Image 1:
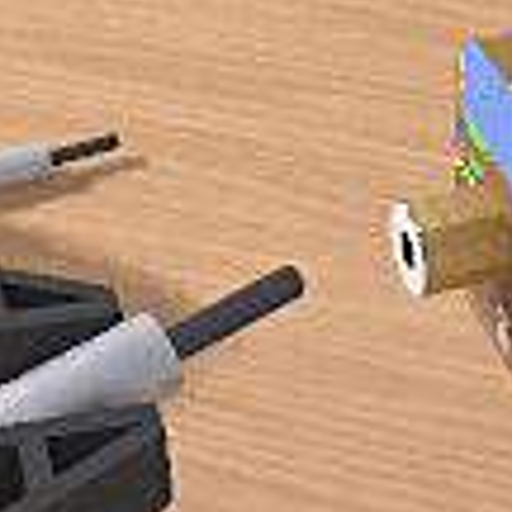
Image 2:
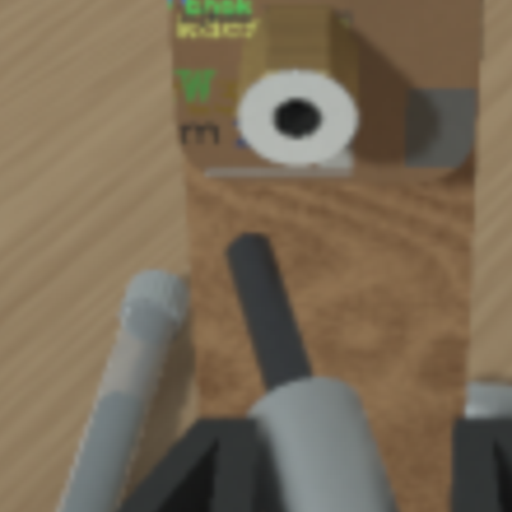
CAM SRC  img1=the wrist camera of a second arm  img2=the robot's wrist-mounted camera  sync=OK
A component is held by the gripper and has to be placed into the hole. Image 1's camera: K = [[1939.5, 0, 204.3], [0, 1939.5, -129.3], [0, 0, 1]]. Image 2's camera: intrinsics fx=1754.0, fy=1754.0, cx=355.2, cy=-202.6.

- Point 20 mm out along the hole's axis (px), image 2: (289, 281)
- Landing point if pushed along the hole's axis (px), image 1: (394, 256)
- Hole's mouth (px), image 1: (407, 250)
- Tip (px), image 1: (297, 278)
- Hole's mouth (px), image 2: (297, 118)
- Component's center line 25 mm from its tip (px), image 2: (326, 501)
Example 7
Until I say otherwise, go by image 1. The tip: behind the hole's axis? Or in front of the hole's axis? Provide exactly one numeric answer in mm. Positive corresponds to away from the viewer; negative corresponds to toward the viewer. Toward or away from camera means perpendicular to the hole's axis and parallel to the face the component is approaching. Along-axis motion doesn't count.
5.6
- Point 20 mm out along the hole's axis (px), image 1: (233, 288)
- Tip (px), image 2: (246, 244)
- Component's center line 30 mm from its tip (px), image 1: (63, 404)
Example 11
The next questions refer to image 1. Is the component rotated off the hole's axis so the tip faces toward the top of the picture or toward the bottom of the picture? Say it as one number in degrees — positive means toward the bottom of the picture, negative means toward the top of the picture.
-14.4
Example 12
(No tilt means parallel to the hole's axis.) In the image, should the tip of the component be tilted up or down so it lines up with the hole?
down
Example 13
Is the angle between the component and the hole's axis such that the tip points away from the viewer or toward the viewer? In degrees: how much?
Away, 8.8°
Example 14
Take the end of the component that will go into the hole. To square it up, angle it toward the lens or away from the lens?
Toward the lens
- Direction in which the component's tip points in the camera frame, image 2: [-0.28, -0.52, 0.81]
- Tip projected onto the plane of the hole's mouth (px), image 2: (253, 154)
